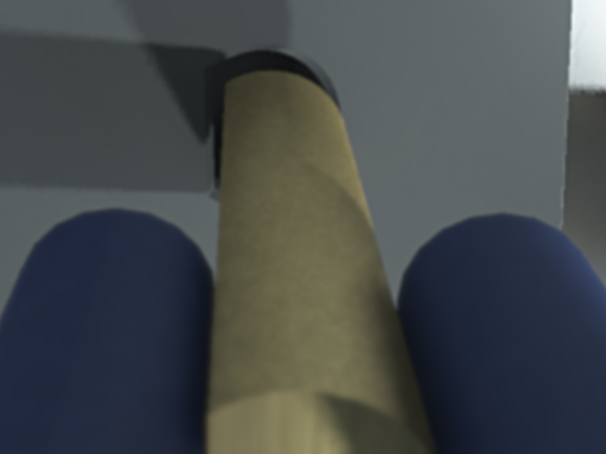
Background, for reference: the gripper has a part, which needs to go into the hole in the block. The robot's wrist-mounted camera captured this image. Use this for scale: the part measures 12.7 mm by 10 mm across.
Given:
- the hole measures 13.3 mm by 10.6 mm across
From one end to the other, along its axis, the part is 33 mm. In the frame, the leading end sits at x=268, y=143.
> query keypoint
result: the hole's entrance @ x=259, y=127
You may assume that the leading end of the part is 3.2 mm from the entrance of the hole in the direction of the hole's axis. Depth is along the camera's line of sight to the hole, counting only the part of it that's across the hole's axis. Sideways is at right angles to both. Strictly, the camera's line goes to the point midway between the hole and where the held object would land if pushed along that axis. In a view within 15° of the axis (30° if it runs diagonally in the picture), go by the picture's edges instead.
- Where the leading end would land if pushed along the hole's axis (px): x=259, y=127

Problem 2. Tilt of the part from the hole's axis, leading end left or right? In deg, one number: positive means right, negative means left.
12.4

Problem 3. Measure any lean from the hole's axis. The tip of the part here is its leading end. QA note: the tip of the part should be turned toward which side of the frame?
Left

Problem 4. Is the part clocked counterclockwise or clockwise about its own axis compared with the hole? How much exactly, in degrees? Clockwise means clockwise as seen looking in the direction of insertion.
Clockwise, 1.9 degrees

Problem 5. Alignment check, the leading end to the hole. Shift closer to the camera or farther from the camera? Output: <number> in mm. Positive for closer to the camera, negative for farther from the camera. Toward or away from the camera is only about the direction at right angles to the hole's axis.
0
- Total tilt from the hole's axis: 13.1 degrees
